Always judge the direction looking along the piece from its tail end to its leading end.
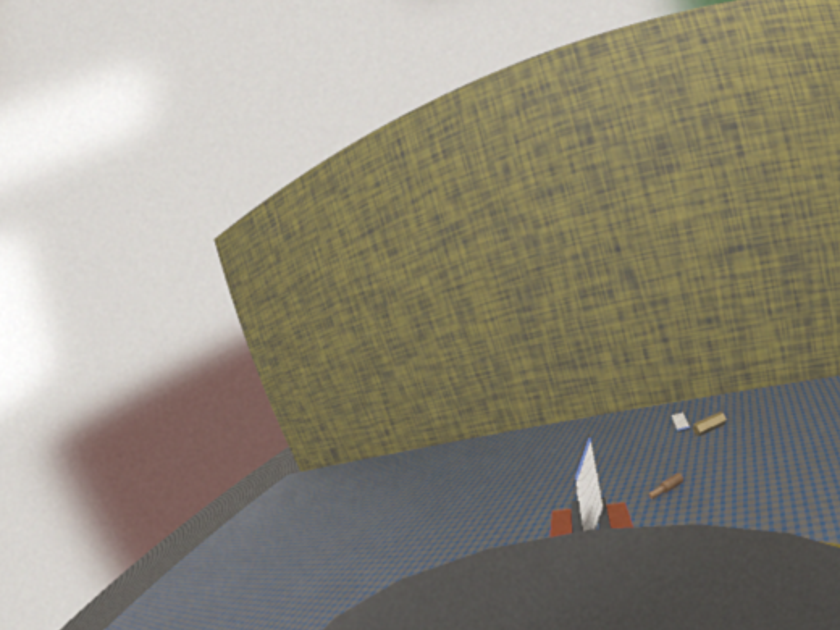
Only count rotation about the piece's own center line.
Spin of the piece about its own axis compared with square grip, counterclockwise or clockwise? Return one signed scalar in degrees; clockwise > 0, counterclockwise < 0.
23.9
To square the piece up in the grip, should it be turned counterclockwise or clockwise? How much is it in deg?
23.9° counterclockwise
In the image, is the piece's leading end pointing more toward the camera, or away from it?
away
